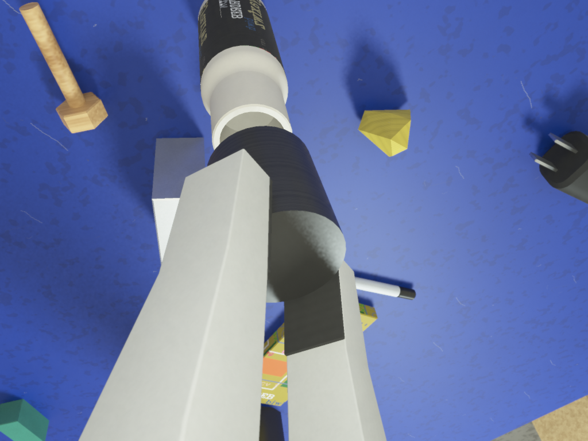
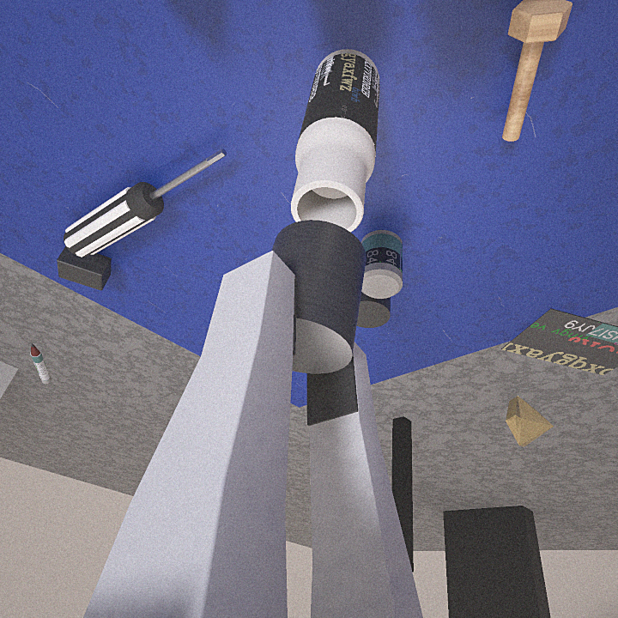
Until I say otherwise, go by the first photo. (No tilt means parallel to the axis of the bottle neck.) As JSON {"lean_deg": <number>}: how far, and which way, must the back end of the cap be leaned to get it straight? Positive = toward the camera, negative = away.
{"lean_deg": -2}

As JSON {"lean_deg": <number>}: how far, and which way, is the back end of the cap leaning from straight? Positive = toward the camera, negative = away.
{"lean_deg": 2}

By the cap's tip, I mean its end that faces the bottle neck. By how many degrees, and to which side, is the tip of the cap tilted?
3° to the left

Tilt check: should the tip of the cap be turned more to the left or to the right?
right

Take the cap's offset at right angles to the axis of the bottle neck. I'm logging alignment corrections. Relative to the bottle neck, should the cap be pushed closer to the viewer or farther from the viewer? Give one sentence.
It should be pushed farther from the viewer.
